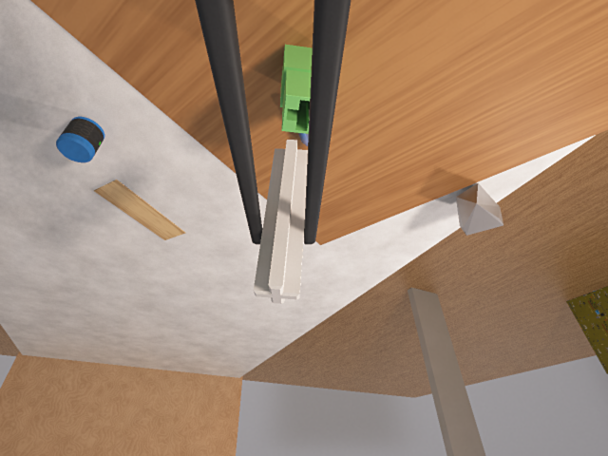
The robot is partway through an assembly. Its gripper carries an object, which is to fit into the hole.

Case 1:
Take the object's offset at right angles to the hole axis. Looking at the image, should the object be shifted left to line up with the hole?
No
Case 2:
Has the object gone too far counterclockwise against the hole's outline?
Yes
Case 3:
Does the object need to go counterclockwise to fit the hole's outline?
No
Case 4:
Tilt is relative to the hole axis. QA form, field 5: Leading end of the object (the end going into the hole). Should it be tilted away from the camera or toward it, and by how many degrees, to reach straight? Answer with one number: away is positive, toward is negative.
5°
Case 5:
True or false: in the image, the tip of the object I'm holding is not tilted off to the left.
True
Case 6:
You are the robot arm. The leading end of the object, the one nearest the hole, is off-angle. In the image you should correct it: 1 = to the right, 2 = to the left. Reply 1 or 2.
2
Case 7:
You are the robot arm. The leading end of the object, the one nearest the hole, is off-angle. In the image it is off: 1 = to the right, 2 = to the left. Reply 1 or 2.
1
